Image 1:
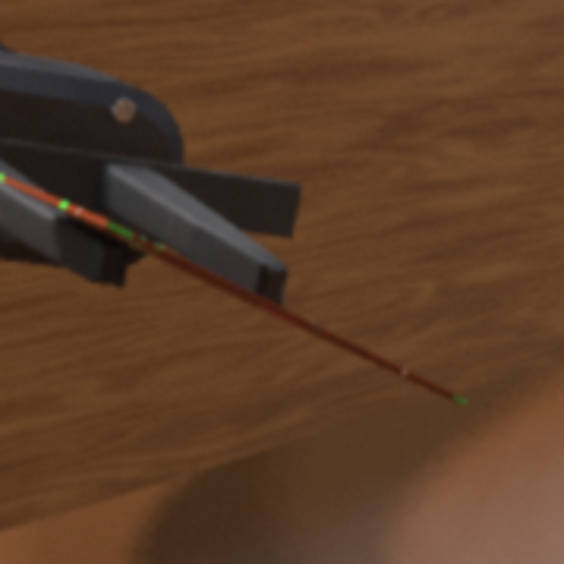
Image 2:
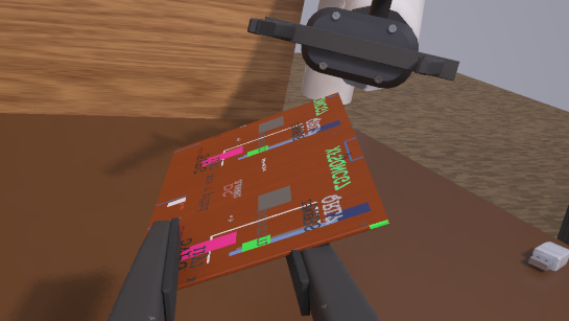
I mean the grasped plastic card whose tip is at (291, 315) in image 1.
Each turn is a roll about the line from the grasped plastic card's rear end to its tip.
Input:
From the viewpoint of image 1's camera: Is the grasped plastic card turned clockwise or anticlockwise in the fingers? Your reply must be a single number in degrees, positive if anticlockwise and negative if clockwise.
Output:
-18
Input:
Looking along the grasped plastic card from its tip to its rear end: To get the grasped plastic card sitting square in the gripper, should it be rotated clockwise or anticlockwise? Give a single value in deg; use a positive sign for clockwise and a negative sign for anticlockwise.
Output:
-18
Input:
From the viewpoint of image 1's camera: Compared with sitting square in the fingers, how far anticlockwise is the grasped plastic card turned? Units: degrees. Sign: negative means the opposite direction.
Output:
-18
